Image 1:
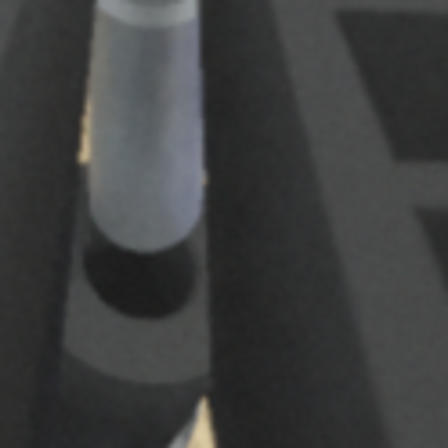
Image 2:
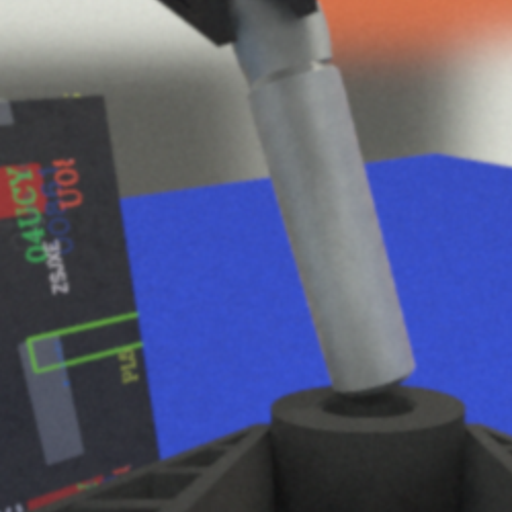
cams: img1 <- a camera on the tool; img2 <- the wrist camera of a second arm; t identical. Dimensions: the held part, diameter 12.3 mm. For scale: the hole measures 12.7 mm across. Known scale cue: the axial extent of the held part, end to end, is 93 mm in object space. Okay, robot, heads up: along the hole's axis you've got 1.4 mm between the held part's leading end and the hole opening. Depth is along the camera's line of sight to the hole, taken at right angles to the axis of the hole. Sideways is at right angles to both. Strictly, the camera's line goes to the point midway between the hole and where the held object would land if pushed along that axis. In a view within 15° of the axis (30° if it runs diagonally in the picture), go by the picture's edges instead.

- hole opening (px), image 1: (140, 262)
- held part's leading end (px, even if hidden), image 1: (145, 204)
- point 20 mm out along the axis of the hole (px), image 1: (196, 158)
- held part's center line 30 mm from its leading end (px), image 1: (150, 43)
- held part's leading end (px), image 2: (375, 384)
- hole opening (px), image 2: (368, 404)
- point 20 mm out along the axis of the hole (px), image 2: (368, 254)
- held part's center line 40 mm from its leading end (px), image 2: (294, 90)
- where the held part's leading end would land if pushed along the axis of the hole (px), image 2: (375, 394)
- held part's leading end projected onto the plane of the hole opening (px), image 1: (141, 211)
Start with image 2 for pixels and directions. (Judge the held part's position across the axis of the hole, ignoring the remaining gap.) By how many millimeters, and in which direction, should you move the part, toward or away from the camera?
6.1 mm toward the camera
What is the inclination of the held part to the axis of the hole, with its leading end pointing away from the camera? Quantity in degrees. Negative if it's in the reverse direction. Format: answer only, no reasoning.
1
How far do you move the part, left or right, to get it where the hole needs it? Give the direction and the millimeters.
1.1 mm left
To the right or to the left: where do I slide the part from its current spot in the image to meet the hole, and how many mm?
To the left, 1.1 mm
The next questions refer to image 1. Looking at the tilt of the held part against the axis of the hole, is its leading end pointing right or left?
right
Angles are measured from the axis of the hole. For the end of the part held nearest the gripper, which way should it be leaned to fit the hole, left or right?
right
